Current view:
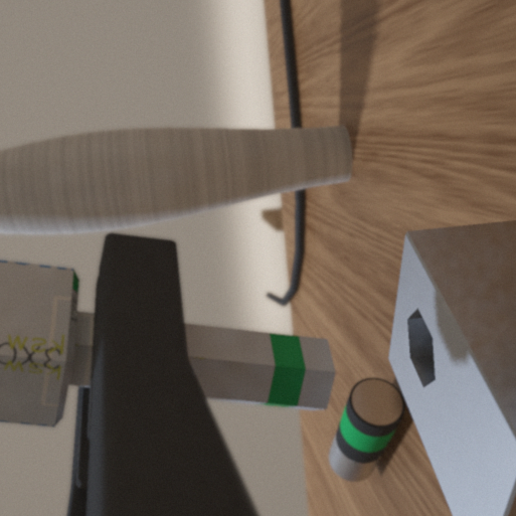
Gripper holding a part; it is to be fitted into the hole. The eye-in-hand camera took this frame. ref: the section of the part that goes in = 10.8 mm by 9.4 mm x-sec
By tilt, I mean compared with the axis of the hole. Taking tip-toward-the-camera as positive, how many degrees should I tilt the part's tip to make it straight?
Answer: 13 degrees
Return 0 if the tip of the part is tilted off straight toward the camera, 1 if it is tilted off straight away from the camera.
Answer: 1
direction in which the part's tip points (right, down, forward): [0.99, 0.12, 0.08]
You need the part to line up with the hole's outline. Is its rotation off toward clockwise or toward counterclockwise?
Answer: It's off toward clockwise.
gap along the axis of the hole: 14.7 mm
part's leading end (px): [319, 375]
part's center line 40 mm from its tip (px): [30, 344]
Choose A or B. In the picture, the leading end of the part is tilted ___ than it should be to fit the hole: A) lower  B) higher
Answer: A
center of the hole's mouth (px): [420, 348]
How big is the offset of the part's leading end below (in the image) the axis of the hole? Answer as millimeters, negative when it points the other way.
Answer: 2.5
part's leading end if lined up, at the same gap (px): [313, 357]
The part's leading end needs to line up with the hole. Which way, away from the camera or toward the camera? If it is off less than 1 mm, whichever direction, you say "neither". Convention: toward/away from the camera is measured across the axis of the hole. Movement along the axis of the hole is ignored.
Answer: away
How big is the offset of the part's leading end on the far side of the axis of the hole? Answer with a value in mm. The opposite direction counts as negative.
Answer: -2.3
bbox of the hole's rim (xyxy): [407, 309, 435, 387]
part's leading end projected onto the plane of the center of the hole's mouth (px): [429, 366]
